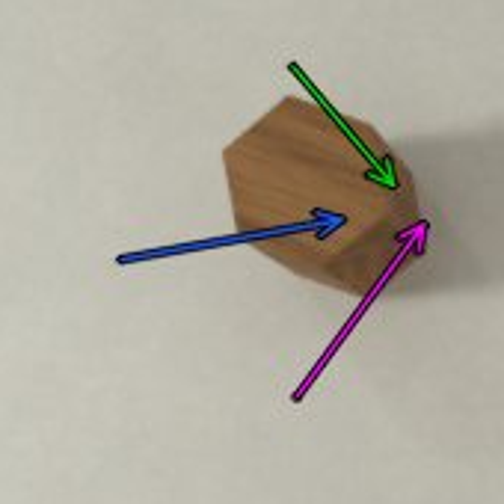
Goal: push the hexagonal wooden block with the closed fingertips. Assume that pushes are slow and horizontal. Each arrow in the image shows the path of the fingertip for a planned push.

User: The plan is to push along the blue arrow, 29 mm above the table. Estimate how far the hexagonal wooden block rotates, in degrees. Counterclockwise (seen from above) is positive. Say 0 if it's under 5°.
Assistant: 36
